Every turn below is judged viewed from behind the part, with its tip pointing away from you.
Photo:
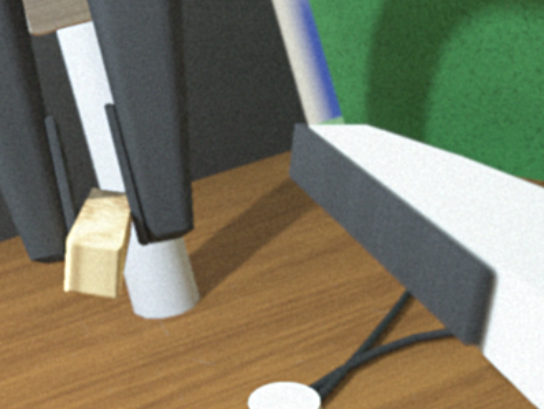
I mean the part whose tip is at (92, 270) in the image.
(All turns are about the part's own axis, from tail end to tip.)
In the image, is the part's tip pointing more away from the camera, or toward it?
Toward
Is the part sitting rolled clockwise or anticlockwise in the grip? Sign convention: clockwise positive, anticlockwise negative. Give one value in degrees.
-18
